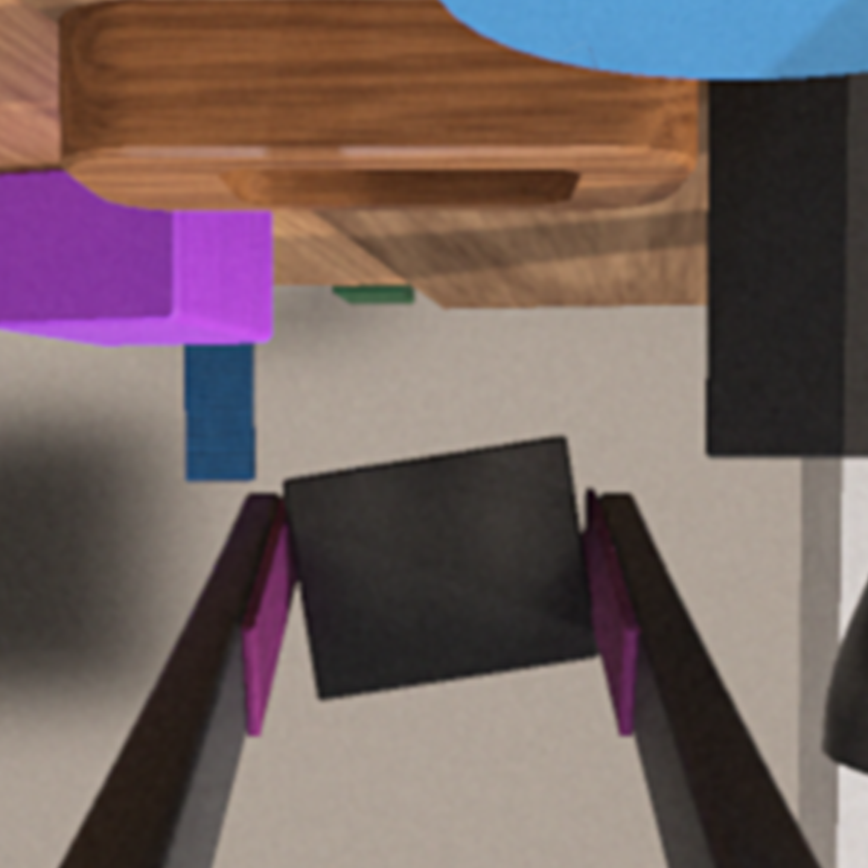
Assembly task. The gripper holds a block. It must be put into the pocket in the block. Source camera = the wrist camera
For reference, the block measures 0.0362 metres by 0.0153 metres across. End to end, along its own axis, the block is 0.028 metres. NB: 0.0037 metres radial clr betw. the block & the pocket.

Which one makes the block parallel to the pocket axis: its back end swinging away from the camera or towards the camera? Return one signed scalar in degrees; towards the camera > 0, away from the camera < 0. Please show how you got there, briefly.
If it were straight, the block would be seen about 90° from end-on
It's seen about 91° from end-on
Its back end leans 91 - 90 = 1° away from the camera, so its leading end points towards the camera
Answer: 1

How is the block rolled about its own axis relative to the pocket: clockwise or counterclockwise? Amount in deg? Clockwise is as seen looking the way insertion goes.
clockwise, 1°

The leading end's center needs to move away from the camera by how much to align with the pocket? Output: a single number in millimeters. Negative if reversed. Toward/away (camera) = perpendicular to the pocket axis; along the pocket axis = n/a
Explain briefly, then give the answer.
Leading end at [424, 456], pocket at [401, 188]
Gap along the axis ≈ 33.6 mm
Pushed straight in, it lands at [424, 195]
Its miss has a component of 7.0 px away from the camera
Scale that way ≈ 1.56 px/mm
Offset = 7.0 / 1.56 = 4.5 mm
Answer: -4.5

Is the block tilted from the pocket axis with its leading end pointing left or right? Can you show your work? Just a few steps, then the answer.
Leading end at [424, 456]
20 mm back along its center line: [448, 607]
If it were straight, that would be at [424, 609]
The difference has a component of 23.8 px right
At about 7.66 px/mm, that's 23.8 / 7.66 = 3.1 mm
Its back end leans asin(3.1 / 20) = 9° that way, so its leading end points left
Answer: left

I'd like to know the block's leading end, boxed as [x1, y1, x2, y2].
[284, 435, 563, 479]

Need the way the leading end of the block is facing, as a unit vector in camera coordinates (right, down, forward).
[-0.16, -0.99, -0.06]

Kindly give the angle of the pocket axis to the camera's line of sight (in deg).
79°

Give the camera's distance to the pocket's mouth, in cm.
17.4 cm

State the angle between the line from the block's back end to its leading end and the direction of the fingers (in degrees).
72°
